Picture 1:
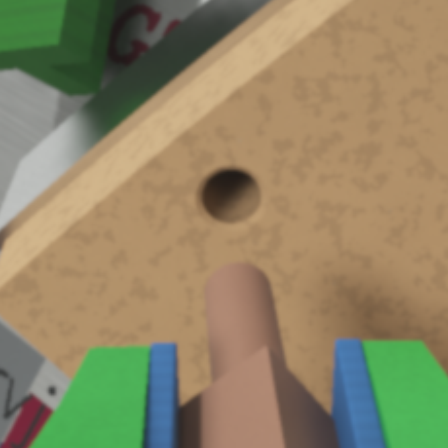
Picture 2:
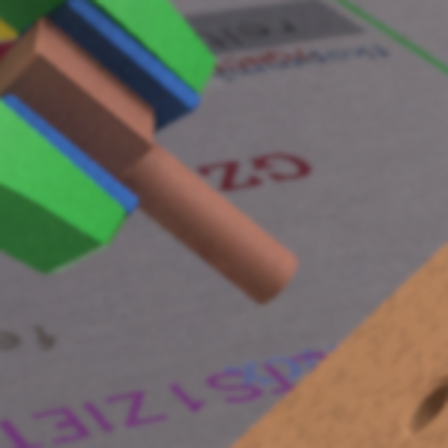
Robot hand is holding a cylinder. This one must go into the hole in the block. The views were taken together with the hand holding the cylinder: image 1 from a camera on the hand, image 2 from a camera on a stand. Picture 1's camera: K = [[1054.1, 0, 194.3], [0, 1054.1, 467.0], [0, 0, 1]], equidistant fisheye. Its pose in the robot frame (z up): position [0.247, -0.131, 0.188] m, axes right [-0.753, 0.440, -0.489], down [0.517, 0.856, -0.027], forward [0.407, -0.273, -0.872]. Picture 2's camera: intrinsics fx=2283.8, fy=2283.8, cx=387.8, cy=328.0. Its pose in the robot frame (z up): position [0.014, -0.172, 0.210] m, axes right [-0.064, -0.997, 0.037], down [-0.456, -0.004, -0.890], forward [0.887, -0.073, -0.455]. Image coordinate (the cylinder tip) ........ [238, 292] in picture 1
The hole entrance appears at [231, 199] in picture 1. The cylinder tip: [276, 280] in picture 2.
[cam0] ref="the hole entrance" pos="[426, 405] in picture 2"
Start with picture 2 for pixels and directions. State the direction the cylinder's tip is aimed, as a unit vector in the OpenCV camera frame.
[0.71, 0.58, 0.40]
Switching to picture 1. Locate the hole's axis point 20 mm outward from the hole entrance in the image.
[235, 263]
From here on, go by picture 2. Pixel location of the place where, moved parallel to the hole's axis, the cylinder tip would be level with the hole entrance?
[426, 405]
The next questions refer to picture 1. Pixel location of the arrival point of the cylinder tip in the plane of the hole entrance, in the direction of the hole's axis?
[231, 199]
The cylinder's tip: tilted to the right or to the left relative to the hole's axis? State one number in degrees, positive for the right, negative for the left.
-2
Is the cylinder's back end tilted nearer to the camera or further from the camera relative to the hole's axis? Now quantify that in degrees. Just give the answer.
nearer, 1°
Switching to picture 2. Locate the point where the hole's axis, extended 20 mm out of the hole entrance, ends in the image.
[319, 315]
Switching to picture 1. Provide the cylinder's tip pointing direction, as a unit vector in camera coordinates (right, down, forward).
[-0.03, -0.59, 0.80]
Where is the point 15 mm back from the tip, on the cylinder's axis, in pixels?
[247, 357]
